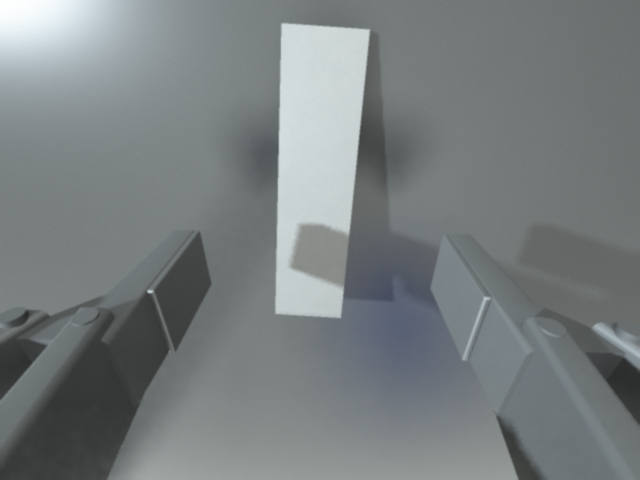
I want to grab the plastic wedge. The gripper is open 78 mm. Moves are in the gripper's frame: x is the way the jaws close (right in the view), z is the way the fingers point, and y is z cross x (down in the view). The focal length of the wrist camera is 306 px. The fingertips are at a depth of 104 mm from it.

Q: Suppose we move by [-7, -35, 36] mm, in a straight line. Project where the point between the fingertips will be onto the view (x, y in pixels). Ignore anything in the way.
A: [303, 130]

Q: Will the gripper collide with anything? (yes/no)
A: no

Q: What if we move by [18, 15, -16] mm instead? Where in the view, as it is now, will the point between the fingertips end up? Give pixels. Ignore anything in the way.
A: [374, 328]

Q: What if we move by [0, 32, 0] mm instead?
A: [319, 327]
